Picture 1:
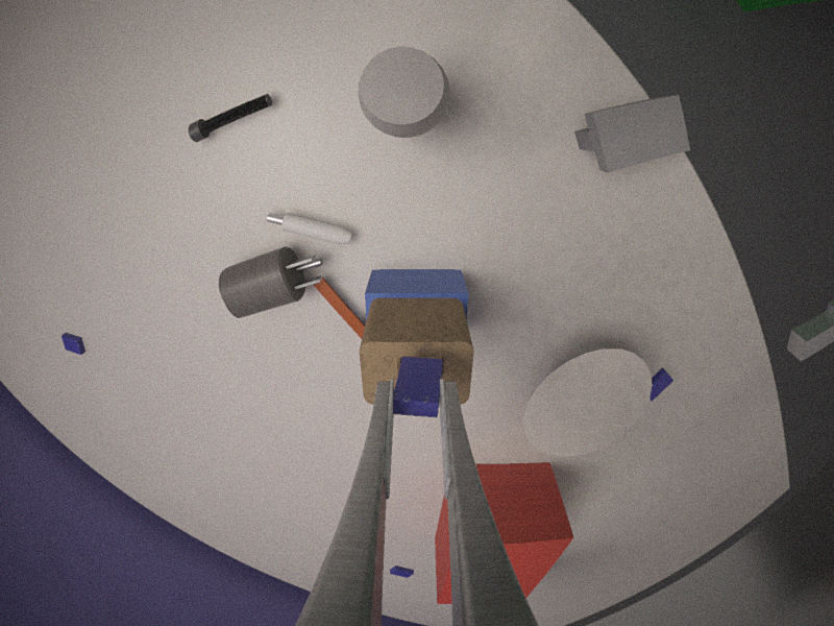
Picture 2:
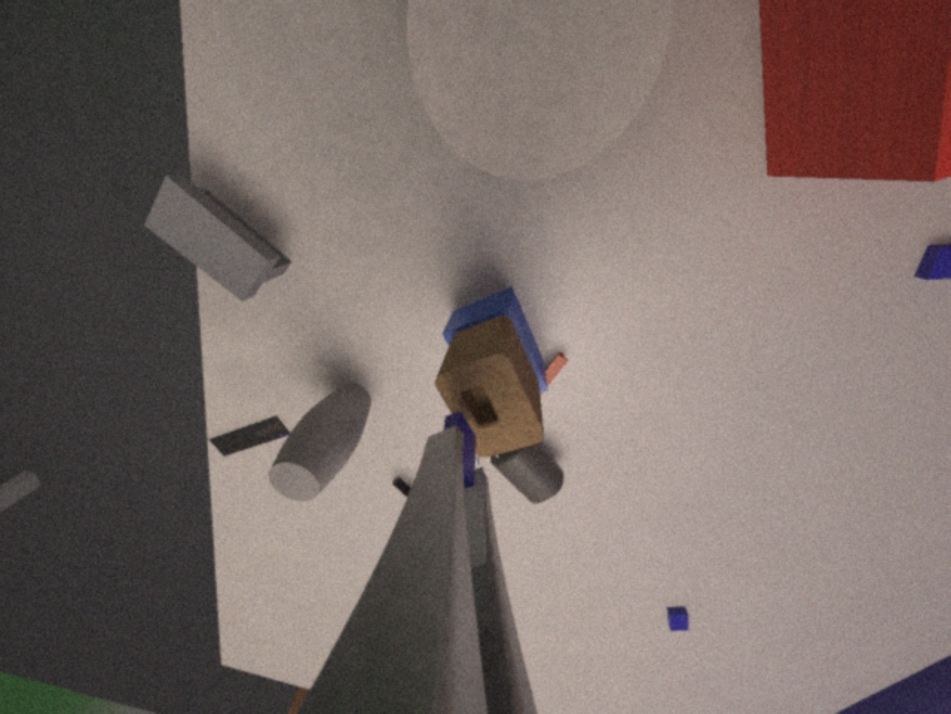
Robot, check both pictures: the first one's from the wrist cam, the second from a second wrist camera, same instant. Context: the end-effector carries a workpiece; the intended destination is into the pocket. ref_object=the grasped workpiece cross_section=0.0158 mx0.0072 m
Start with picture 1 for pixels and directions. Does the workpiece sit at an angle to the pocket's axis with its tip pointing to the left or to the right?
Right
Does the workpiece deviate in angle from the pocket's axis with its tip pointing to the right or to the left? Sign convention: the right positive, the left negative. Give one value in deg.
6
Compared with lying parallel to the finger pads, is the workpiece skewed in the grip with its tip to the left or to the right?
Right
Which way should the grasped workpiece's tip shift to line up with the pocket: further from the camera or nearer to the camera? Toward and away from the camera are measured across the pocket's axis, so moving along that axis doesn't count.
Further
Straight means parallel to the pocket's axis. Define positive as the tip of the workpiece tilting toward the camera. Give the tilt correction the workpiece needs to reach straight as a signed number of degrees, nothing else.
-2
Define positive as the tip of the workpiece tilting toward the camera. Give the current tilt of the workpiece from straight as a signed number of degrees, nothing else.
2
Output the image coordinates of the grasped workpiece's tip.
(422, 364)
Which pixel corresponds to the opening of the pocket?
(422, 368)
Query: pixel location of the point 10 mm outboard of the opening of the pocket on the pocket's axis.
(422, 382)
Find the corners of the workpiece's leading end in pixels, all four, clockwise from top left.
(402, 356), (442, 358), (441, 373), (402, 370)
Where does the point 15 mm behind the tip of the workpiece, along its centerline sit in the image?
(418, 389)
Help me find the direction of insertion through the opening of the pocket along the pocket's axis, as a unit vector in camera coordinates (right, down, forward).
[0.00, -0.46, 0.89]
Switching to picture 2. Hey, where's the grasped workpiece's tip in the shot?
(460, 426)
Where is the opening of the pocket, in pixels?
(479, 408)
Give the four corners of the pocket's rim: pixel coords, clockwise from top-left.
(459, 394), (481, 386), (499, 421), (478, 428)
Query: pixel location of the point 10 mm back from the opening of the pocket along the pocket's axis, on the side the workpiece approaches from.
(477, 422)
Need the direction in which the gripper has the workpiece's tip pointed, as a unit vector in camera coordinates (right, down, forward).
[0.03, -0.53, 0.85]
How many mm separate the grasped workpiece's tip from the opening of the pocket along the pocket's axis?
8.7 mm
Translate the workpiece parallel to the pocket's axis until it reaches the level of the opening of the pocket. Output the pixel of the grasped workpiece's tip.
(463, 413)
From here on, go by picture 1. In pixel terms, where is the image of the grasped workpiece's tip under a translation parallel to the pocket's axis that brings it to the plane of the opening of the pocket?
(422, 352)
